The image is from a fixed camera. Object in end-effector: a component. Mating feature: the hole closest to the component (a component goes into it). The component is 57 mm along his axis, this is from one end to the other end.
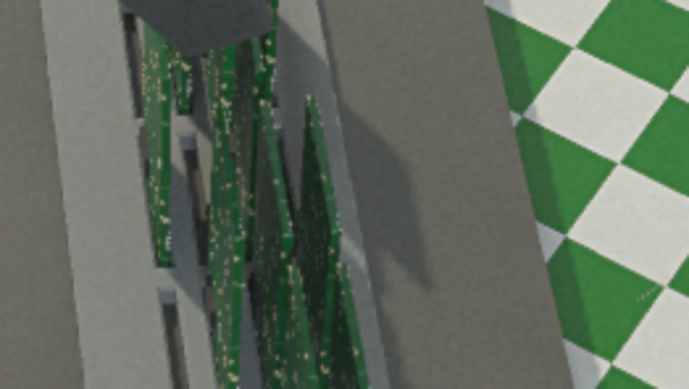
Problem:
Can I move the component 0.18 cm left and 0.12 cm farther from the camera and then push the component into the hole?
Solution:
No. Tilt the component's tail end 3 degrees farther from the camera, pivoting on its lower end. Then make that move, and push it straight in.
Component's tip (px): [211, 101]
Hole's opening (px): [198, 197]
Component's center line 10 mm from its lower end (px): [213, 66]
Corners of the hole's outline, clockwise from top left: [181, 134], [196, 133], [215, 261], [200, 262]
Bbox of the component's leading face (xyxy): [196, 36, 226, 167]
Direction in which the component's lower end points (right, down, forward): [0.02, 0.62, 0.79]
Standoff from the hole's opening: 2.86 cm
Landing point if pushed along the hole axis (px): [208, 203]
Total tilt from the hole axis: 4 degrees
